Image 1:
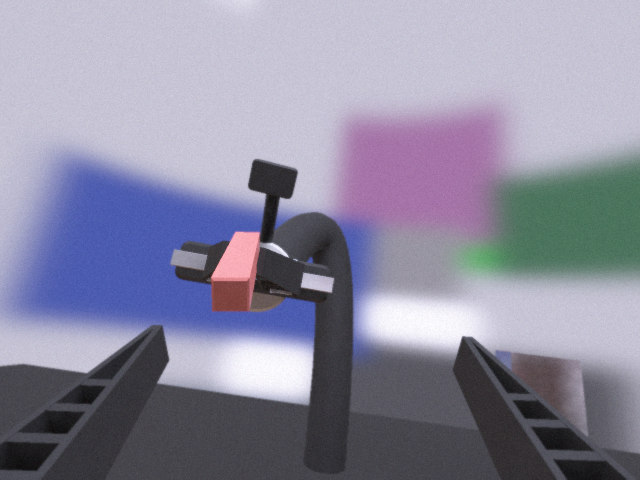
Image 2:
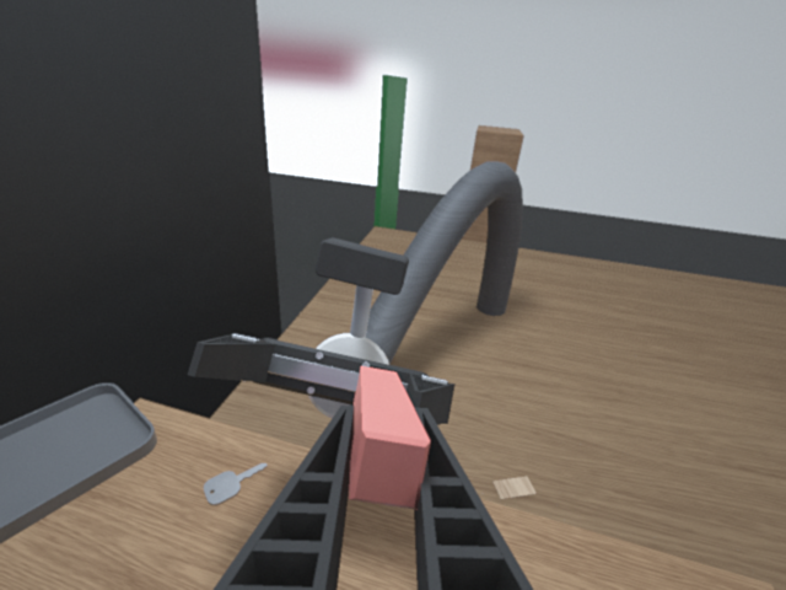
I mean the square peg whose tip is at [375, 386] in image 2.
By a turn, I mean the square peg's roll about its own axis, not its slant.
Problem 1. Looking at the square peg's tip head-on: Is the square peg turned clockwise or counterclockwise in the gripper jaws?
Counterclockwise
